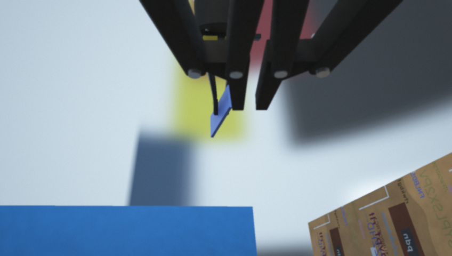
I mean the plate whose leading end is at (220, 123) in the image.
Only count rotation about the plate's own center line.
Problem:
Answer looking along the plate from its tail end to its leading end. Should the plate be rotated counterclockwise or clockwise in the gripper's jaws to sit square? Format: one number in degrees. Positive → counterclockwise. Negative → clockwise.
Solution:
-17
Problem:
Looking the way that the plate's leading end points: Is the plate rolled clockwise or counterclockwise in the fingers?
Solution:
counterclockwise
